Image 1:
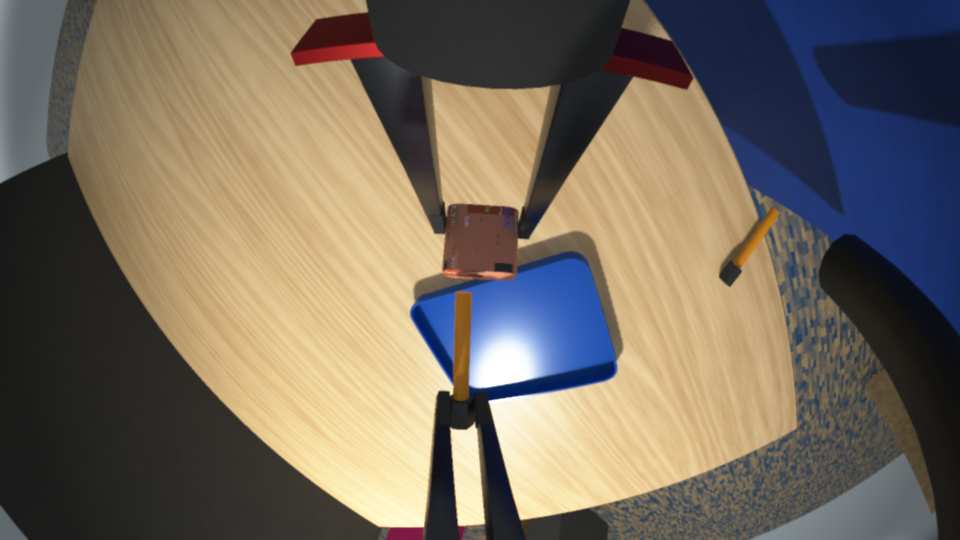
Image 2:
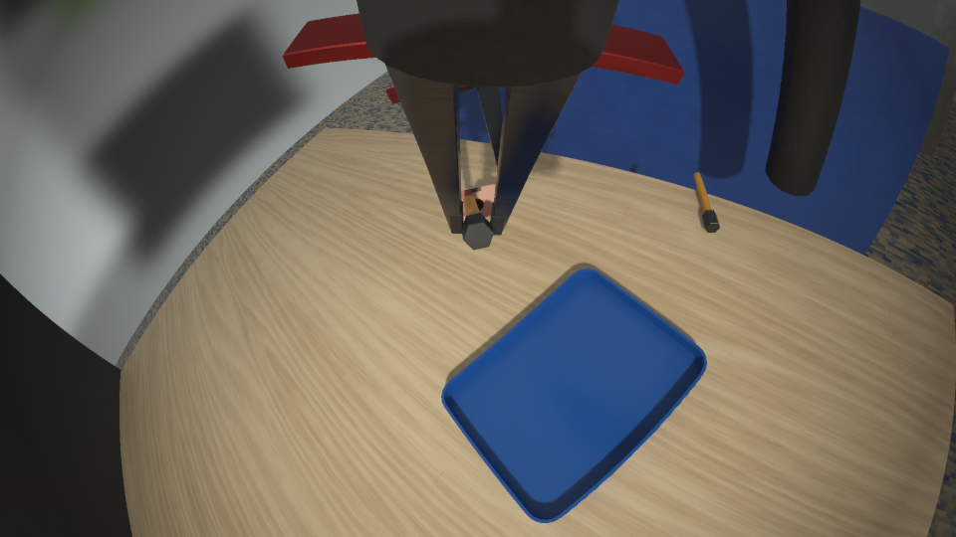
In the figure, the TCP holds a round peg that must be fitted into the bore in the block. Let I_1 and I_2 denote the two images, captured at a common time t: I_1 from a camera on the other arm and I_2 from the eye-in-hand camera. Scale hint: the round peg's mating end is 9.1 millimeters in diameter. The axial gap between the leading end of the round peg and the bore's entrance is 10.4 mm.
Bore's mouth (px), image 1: [475, 275]
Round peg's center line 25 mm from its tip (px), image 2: [471, 209]
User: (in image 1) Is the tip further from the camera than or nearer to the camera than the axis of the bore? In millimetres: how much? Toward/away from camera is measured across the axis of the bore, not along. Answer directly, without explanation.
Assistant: 3.4 mm nearer
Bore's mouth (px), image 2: [477, 204]
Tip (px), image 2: [469, 201]
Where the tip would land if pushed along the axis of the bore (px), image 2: [469, 201]
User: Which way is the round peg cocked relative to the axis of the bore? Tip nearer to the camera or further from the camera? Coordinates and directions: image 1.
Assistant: Nearer
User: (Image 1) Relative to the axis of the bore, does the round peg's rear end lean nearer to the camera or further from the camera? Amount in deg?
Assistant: 16° further
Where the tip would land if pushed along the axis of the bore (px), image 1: [465, 273]
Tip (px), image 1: [463, 292]
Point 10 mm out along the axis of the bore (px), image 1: [474, 293]
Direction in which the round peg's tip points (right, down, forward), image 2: [-0.08, -0.41, 0.91]
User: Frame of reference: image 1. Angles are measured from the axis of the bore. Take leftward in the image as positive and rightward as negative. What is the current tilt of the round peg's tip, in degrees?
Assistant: 2°
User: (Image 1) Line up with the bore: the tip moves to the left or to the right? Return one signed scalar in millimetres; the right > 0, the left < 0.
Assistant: 5.8
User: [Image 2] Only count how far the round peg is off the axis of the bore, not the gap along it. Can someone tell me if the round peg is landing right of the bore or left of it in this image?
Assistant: It's landing left of it.
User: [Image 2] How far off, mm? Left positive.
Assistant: 6.3 mm
